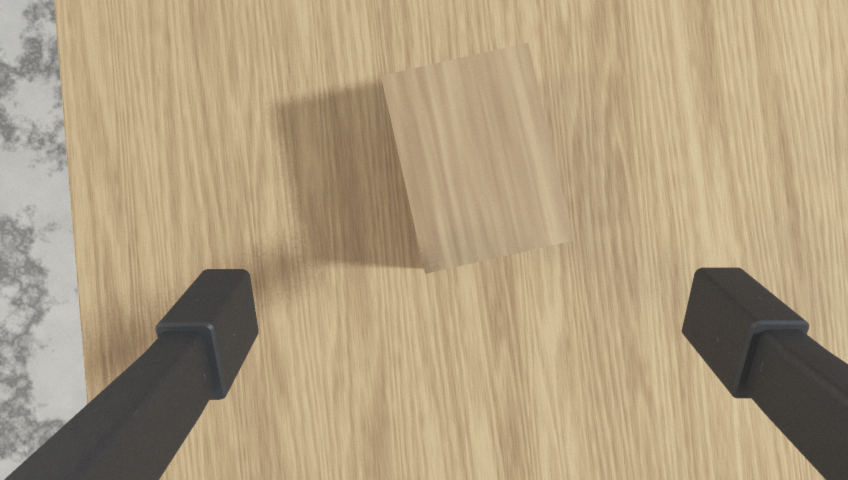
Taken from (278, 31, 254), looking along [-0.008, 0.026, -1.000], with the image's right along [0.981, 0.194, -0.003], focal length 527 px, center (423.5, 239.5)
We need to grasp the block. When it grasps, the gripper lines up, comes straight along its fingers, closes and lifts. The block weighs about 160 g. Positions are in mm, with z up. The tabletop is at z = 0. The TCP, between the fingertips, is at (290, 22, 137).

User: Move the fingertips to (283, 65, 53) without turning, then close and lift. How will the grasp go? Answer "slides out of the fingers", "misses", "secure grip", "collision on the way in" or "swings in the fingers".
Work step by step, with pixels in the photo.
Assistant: Open fingertips: (330, 170) and (580, 169)
Their height above the table: 53 mm
Way in: clear.
The fingers overlap it by 15 mm from their tips.
Width at the pads: 58 mm
Once gripped, the pads press on it about 10° from head-on.
Weight: about 160 g
Center of mass: (469, 171)
The pads can hold that.
Answer: secure grip

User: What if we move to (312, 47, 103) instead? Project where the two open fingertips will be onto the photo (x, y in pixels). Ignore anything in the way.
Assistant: (386, 221) and (721, 220)

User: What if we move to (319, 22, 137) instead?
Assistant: (385, 328) and (818, 327)

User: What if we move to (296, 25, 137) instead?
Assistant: (285, 297) and (717, 296)

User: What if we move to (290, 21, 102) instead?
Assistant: (293, 295) and (626, 294)
